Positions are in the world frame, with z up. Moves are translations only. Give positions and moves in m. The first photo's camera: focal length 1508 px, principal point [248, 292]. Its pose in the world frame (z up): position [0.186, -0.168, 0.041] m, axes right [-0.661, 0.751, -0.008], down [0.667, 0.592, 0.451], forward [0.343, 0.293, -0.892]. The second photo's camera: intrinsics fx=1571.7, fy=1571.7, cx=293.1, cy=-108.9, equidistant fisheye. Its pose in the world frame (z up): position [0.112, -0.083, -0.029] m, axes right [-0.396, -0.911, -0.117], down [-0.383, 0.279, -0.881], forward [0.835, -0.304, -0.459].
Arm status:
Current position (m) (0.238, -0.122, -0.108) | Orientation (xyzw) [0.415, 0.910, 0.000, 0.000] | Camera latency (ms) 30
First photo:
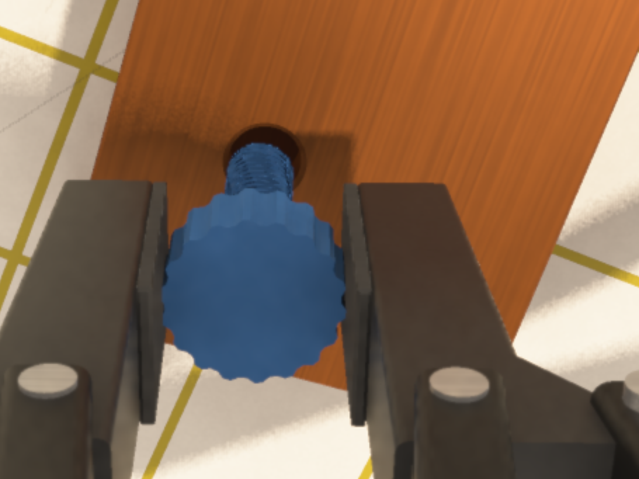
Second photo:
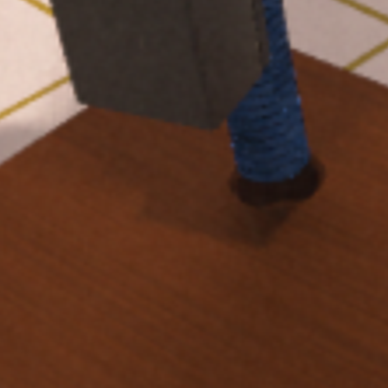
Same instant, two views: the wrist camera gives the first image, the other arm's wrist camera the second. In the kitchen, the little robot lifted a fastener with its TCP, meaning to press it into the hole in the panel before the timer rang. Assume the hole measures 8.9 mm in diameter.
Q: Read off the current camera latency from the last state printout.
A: 30 ms
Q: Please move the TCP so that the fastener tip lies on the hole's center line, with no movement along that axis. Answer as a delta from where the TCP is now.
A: (-0.001, 0.000, 0.000)
